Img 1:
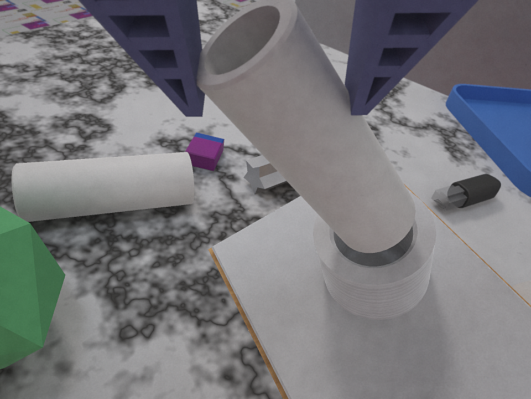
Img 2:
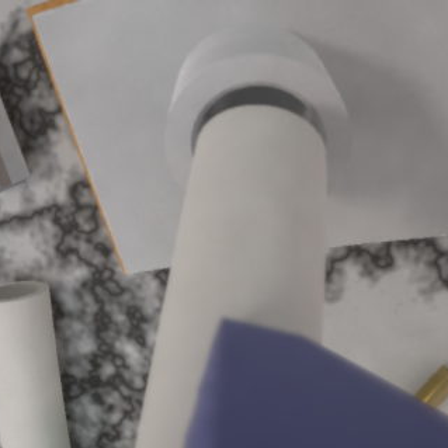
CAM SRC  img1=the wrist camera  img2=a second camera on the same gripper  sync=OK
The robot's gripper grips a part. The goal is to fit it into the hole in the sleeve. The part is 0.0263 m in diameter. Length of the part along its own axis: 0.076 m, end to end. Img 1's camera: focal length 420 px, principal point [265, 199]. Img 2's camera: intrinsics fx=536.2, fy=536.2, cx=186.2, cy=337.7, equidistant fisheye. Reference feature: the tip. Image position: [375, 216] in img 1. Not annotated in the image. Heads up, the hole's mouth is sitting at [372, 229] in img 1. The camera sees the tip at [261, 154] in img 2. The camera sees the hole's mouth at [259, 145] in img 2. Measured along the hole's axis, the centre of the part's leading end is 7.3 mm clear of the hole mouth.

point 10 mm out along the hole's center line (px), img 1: [371, 213]
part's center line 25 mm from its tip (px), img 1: [343, 174]
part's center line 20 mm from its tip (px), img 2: [252, 231]
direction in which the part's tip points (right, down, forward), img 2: [0.15, -0.89, 0.42]
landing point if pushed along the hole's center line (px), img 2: [259, 139]
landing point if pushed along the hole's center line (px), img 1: [375, 228]
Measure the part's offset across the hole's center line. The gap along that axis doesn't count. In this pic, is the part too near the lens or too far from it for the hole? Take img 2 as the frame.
Too near
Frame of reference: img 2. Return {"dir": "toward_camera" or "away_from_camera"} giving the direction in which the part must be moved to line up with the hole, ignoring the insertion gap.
{"dir": "away_from_camera"}
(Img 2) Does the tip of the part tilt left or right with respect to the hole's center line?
right
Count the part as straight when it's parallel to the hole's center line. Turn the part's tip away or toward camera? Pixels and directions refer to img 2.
away
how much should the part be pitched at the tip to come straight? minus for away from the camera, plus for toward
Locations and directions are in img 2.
-18°
